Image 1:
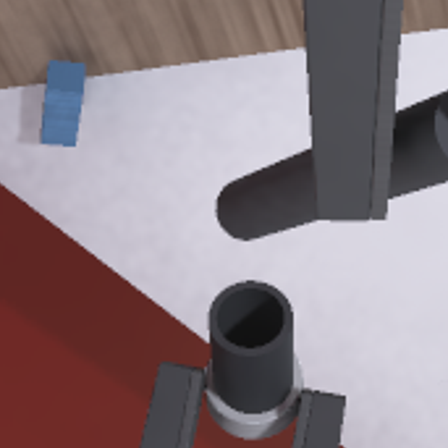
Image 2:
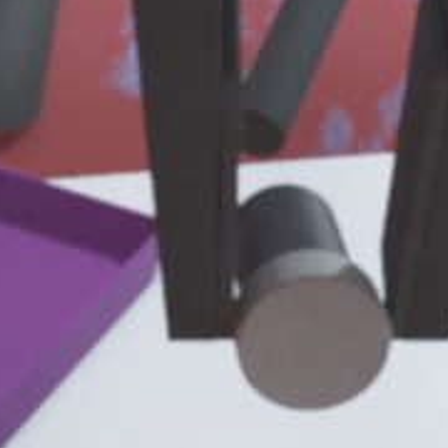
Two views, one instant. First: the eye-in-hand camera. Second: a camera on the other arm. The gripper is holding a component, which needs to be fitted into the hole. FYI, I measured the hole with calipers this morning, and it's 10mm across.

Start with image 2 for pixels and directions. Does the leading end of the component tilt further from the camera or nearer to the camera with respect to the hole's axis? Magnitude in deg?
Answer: further, 15°

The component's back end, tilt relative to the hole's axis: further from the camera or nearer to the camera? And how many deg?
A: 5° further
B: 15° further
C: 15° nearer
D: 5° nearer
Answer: C

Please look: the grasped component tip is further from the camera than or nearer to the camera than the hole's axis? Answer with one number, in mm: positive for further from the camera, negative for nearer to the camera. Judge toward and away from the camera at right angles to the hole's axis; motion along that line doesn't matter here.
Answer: 0.0

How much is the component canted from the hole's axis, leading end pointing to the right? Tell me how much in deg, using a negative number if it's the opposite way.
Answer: -28

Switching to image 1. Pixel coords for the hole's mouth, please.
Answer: [250, 317]

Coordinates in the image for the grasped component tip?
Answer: [245, 209]

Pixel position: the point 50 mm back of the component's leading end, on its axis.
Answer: [385, 159]

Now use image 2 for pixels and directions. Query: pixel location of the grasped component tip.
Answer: [254, 133]

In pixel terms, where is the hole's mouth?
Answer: [282, 234]

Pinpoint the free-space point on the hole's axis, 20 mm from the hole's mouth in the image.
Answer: [262, 163]

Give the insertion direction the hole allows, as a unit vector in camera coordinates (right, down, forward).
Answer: [0.08, 0.44, -0.89]

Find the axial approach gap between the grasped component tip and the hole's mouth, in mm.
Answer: 29.8 mm

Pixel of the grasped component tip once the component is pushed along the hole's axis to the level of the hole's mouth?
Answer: [283, 234]

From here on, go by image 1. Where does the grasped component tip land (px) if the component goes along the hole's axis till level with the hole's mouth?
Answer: [251, 317]
